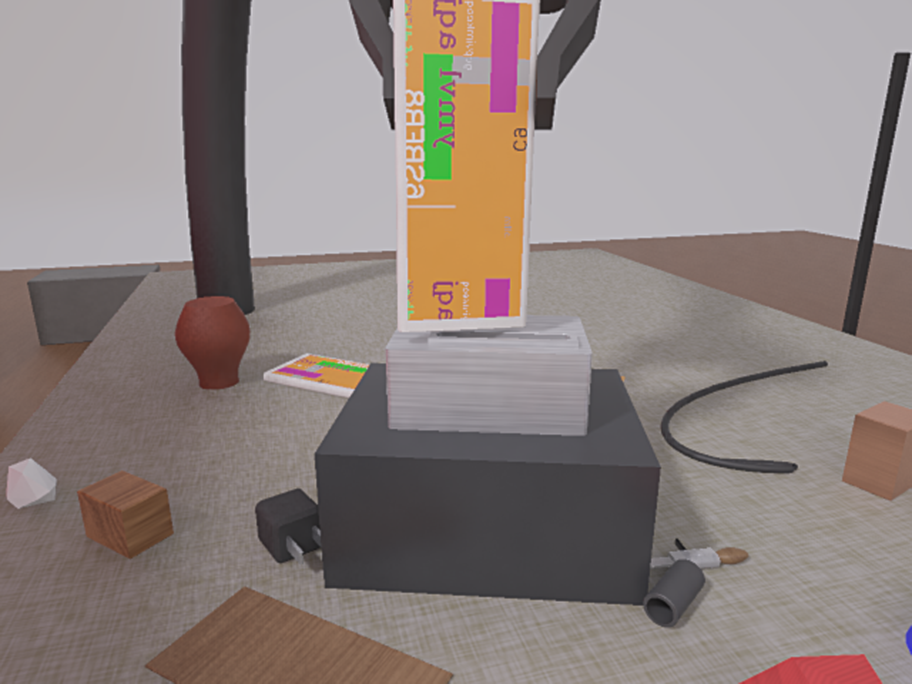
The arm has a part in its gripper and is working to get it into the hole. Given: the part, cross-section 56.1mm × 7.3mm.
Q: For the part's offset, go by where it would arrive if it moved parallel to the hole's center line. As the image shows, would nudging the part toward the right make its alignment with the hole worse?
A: No
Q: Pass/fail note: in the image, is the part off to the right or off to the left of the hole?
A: Off to the left
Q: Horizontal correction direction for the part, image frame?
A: right
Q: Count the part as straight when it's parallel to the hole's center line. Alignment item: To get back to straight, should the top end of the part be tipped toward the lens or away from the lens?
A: The top end should be tipped 2° toward the lens.
